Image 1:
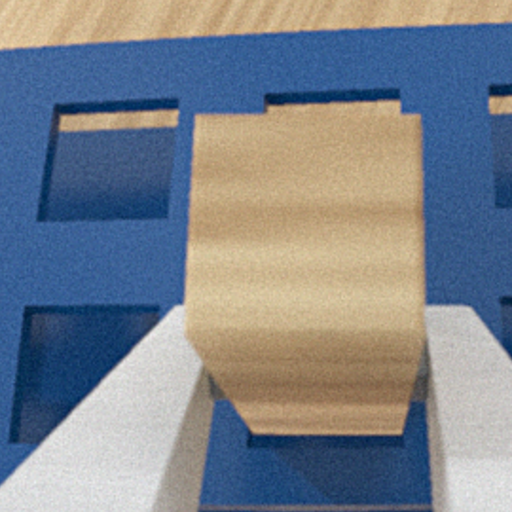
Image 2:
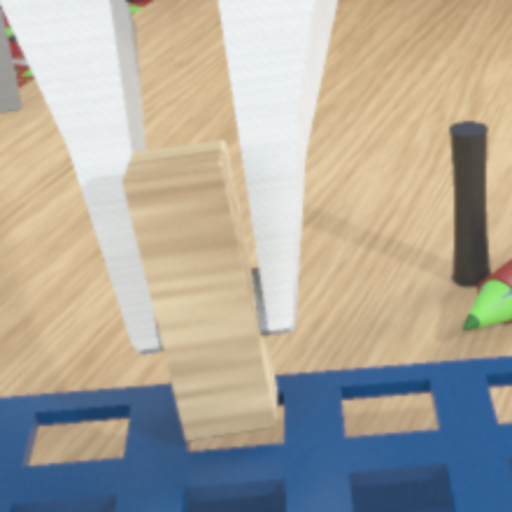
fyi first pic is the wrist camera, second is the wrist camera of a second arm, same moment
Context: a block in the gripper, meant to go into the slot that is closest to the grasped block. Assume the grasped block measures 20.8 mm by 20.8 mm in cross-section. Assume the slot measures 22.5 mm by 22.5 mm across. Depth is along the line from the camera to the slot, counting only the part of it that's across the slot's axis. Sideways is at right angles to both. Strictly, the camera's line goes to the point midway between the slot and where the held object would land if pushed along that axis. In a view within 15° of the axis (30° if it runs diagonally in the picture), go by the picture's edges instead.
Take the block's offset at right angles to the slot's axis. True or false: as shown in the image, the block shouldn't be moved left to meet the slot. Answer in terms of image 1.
False

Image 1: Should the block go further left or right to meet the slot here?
left

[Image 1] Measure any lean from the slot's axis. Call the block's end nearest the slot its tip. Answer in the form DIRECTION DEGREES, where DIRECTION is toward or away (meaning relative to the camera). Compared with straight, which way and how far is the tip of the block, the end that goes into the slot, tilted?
away 8

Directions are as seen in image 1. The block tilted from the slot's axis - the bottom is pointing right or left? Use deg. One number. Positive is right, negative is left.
-2

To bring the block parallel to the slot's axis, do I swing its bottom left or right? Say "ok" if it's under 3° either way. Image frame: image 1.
ok

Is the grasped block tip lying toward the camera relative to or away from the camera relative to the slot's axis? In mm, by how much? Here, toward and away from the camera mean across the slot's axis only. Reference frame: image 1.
Away, 1 mm
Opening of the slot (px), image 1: (325, 373)
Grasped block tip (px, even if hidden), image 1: (328, 363)
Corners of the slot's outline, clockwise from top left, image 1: (252, 302), (402, 299), (403, 447), (246, 448)
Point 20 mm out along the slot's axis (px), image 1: (307, 327)
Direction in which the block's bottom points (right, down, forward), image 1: [0.00, 0.37, 0.93]
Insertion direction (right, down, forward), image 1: [0.08, 0.47, 0.88]
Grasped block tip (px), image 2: (233, 415)
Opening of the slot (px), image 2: (236, 420)
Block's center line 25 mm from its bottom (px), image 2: (212, 321)
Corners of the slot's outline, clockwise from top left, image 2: (191, 399), (283, 391), (284, 442), (186, 451)
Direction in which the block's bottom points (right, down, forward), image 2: [0.08, 0.88, 0.46]
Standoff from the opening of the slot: 2 mm
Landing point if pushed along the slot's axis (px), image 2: (234, 422)
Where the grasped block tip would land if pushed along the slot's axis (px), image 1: (329, 367)

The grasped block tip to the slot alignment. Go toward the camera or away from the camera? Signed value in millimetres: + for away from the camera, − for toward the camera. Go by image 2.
1

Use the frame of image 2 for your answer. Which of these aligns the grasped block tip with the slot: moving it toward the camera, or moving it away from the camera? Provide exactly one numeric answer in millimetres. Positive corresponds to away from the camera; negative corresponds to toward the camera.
1
